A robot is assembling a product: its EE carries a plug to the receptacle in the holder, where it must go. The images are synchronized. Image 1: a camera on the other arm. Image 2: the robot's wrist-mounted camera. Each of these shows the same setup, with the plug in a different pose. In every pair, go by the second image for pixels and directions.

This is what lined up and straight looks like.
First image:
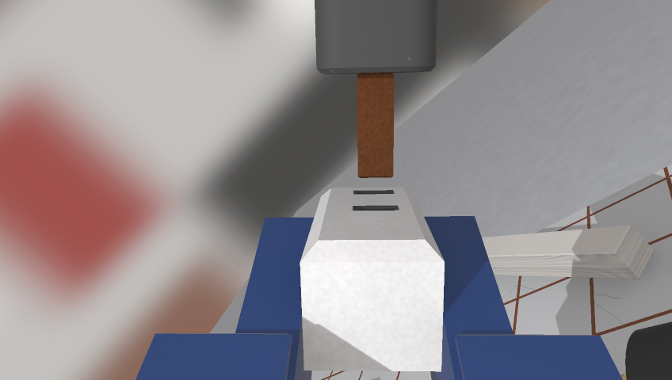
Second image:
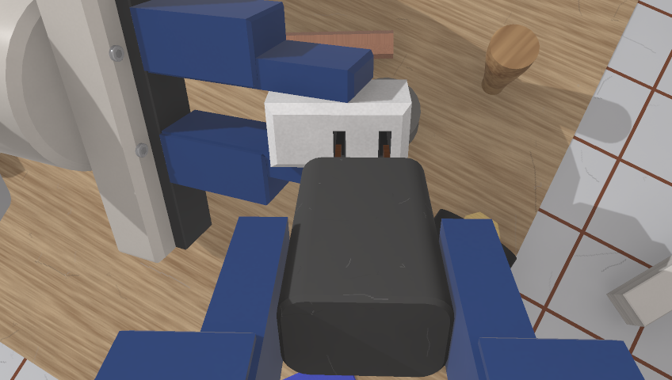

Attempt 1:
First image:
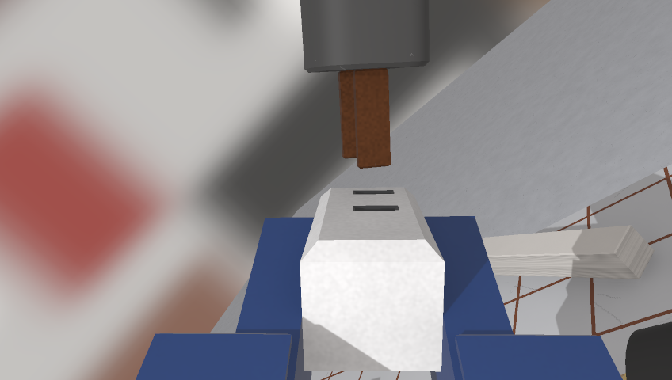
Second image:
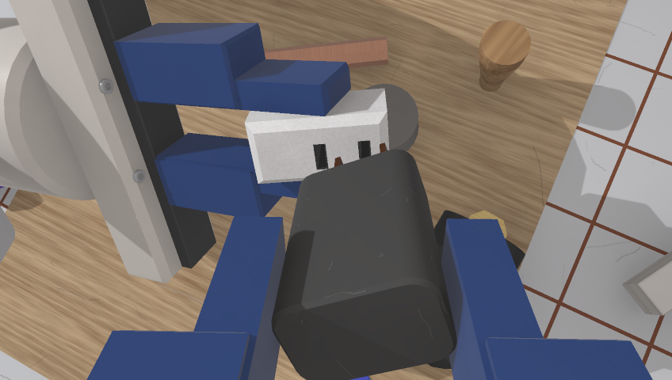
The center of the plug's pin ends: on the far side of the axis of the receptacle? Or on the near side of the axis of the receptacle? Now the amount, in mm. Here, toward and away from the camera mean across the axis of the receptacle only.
Near side, 2.4 mm

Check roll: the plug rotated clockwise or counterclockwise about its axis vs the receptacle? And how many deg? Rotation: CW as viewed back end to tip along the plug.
Counterclockwise, 15°

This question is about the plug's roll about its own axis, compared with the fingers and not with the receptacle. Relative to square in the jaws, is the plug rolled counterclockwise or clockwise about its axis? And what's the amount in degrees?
Counterclockwise, 20°

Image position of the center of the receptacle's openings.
(342, 155)
